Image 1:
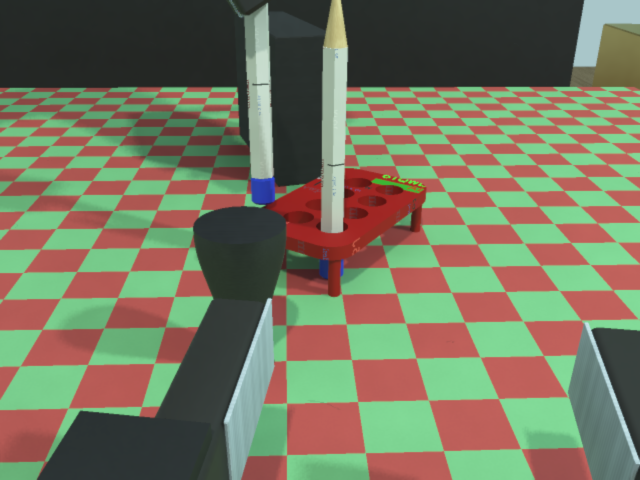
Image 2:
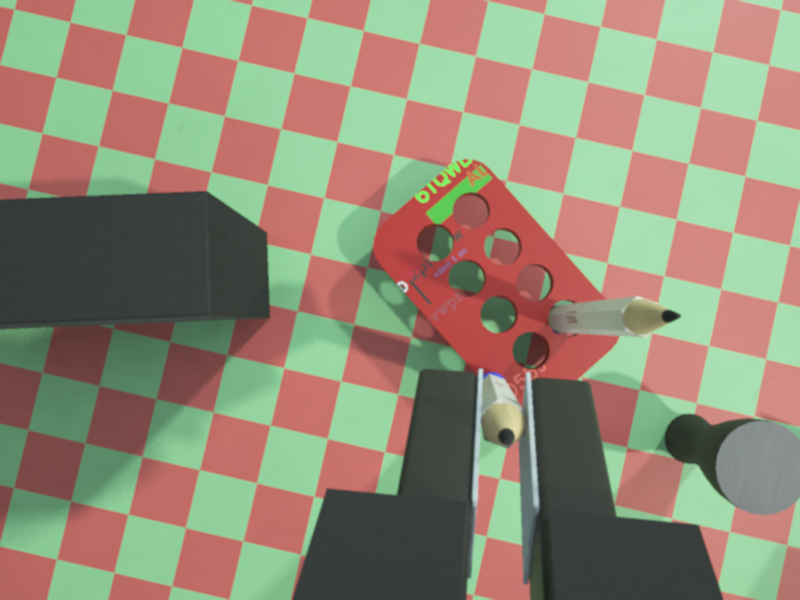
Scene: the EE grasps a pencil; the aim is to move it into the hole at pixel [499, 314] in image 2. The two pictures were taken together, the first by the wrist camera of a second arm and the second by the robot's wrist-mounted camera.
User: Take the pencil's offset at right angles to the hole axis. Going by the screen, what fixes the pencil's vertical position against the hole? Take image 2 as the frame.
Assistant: Bring it higher
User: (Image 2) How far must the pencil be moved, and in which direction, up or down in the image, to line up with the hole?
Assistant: 25.1 mm up
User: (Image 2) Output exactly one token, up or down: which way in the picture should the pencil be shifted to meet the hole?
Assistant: up
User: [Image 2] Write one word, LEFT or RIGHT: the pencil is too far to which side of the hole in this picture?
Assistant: LEFT
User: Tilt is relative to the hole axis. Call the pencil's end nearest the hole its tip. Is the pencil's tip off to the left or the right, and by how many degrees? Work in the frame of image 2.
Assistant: The right, 6.5°
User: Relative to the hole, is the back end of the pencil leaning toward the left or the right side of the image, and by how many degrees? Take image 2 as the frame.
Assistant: Toward the left side, 6.5 degrees
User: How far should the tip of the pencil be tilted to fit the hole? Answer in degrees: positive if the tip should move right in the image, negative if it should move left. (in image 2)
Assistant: -6.5°
